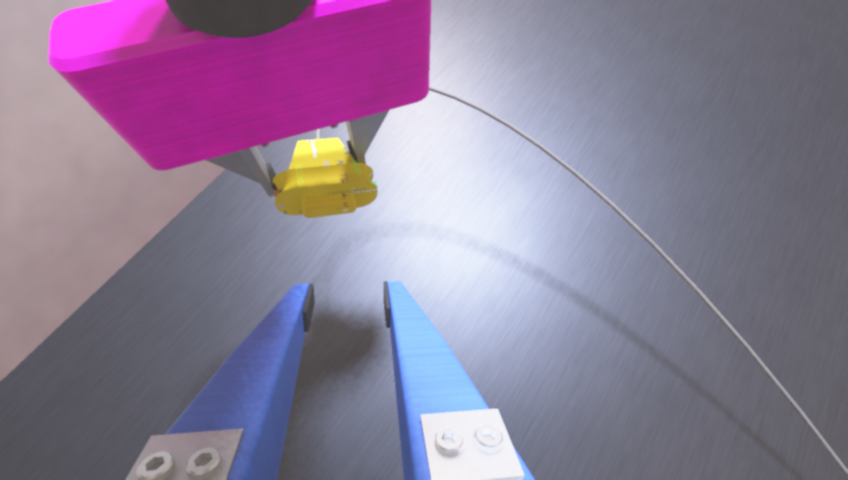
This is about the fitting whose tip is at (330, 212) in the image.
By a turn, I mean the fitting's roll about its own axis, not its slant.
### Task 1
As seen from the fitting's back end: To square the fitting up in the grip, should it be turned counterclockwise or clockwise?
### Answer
clockwise

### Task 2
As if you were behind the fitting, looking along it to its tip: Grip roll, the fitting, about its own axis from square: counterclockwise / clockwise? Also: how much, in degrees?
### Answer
9.3° counterclockwise

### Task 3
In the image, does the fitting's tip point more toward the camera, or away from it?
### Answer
toward

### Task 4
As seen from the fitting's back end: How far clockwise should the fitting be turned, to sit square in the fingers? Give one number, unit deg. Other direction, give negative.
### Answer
9.3
